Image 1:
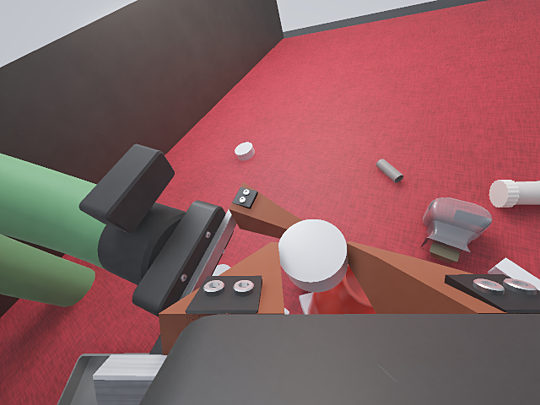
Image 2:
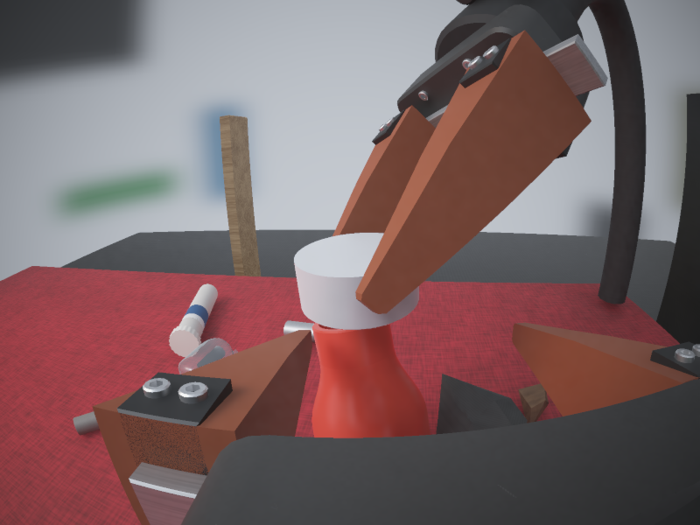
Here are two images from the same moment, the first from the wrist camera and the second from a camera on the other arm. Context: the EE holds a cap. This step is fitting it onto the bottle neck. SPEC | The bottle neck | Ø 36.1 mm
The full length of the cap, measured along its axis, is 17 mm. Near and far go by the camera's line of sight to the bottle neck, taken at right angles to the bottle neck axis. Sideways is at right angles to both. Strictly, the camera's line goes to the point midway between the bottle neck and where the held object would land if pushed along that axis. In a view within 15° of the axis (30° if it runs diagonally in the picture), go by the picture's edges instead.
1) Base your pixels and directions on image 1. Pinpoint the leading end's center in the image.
(314, 260)

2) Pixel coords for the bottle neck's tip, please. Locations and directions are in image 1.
(367, 279)

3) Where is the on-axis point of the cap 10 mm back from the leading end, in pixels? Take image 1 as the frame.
(312, 253)

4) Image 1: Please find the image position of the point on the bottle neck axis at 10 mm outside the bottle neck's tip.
(372, 273)

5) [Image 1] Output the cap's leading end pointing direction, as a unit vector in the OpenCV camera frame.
[0.31, 0.63, 0.71]

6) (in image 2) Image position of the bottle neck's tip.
(349, 318)

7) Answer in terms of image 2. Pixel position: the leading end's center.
(359, 298)

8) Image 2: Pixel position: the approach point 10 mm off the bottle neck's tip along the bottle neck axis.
(345, 298)

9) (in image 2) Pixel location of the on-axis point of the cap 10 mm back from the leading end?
(357, 272)

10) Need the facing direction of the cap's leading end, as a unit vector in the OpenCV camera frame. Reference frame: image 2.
[0.09, 0.93, 0.37]

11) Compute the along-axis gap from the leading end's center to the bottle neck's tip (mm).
16.6

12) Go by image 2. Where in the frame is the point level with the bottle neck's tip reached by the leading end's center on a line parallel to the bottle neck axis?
(368, 342)

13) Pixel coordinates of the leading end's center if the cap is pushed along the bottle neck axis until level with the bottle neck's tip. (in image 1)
(311, 270)

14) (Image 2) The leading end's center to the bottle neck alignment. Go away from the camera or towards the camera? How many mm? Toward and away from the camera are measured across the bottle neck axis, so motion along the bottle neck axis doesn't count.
38.3 mm away

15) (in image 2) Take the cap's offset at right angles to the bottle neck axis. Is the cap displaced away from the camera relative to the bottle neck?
No

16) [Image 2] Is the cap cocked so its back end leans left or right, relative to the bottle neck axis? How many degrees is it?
4.8° right

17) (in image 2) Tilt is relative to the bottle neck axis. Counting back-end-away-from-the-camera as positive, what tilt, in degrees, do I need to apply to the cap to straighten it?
16.1 degrees
